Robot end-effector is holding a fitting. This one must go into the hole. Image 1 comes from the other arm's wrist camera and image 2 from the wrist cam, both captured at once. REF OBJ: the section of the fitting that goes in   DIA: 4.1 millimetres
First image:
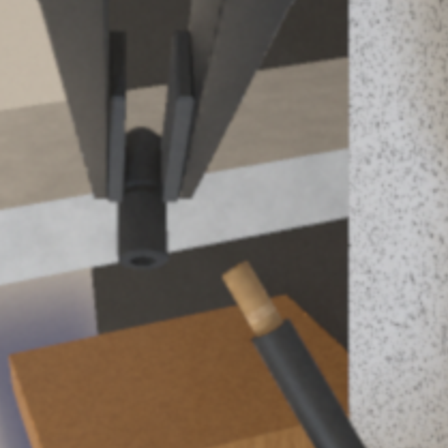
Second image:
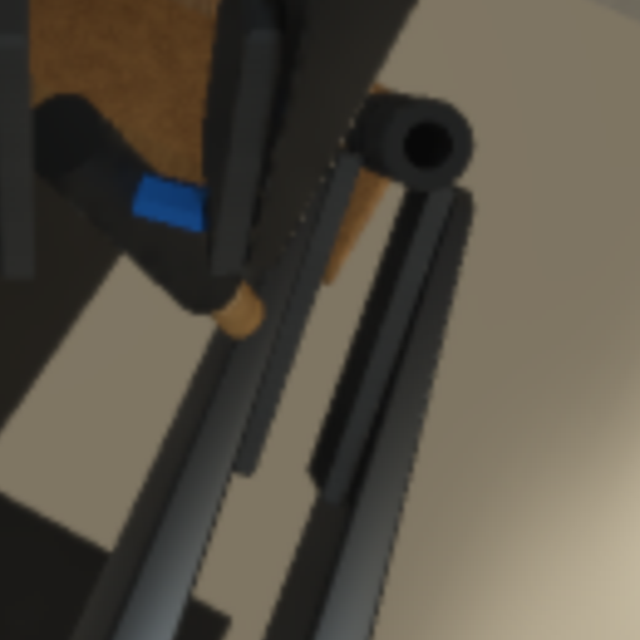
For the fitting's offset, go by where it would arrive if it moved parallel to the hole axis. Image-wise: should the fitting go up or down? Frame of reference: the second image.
Up

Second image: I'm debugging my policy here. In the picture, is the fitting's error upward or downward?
Downward

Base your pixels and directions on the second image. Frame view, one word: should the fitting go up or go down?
up

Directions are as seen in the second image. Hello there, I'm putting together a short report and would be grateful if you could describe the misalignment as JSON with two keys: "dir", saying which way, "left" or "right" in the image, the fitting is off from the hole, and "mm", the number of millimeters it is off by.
{"dir": "left", "mm": 17.4}

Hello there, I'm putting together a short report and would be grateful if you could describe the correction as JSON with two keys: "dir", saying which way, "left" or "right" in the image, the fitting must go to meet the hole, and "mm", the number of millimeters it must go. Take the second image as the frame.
{"dir": "right", "mm": 17.4}

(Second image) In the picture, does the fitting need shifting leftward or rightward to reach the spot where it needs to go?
It needs shifting rightward.

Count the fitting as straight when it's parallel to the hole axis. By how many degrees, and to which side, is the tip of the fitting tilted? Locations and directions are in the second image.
23° to the right

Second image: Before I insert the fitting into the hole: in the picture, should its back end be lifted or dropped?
Dropped
